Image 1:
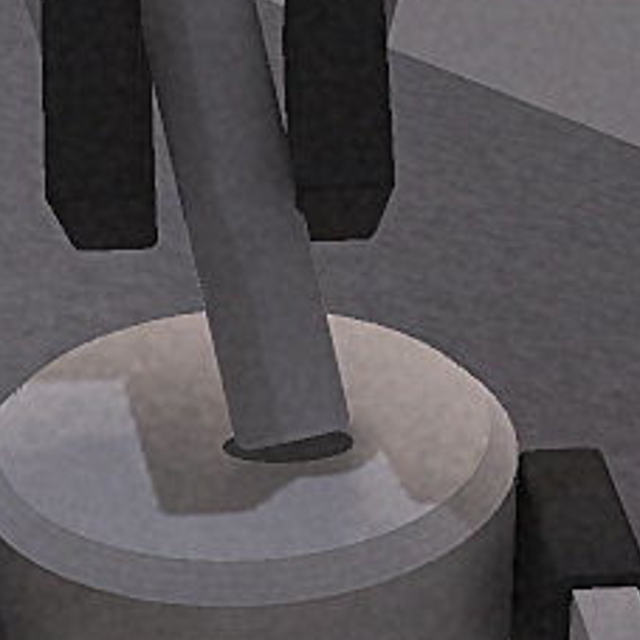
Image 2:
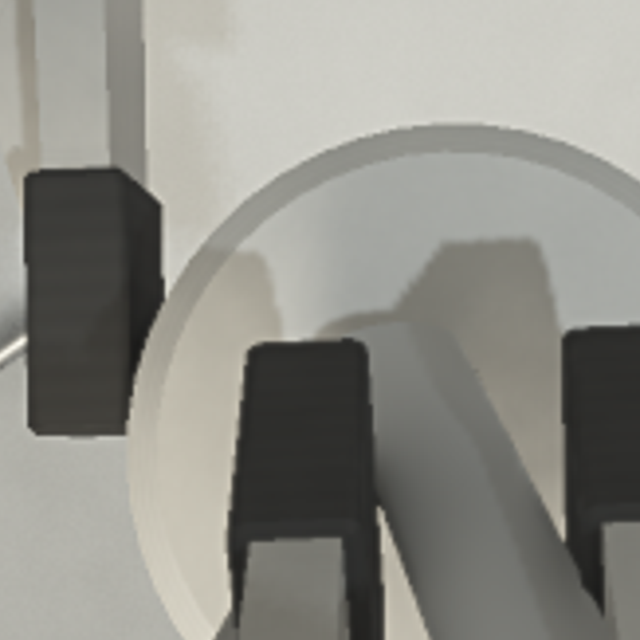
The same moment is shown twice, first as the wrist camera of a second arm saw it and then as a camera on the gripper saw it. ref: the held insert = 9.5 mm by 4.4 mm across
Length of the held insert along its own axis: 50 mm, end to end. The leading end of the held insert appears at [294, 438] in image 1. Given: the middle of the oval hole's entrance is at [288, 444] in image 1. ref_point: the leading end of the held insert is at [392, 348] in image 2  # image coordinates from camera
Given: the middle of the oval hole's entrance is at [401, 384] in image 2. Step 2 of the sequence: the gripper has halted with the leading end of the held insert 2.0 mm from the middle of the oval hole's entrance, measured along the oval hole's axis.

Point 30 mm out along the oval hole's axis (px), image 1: [278, 102]
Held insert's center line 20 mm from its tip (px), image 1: [240, 198]
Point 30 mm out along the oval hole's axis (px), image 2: [386, 372]
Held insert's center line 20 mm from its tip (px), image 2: [446, 470]
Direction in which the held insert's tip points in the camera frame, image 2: [-0.24, -0.30, 0.92]
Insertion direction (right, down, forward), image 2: [-0.05, 0.13, 0.99]
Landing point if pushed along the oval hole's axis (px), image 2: [393, 349]
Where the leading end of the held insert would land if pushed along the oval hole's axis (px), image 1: [295, 459]
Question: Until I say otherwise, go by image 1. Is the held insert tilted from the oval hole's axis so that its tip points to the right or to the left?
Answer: Right
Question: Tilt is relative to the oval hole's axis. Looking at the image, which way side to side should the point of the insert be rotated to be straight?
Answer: Left
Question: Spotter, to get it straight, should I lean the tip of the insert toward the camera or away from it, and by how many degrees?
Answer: Away from the camera, 25°
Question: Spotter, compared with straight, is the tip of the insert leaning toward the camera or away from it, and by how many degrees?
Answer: Toward the camera, 25°
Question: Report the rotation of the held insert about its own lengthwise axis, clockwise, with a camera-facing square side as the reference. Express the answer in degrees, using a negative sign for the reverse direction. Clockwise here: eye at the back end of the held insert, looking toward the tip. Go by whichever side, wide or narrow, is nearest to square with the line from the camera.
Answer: 2
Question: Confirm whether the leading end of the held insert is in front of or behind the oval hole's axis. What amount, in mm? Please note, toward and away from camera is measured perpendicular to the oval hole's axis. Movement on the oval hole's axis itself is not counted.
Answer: In front, 2.4 mm
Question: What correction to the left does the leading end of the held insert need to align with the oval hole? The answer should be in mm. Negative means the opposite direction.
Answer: 0.5
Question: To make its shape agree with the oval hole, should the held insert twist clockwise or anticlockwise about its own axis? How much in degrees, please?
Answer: 0 degrees
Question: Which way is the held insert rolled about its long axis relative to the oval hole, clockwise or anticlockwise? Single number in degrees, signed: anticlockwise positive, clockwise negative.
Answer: 0
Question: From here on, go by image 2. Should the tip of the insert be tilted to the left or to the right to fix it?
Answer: The tip should be tilted to the right.
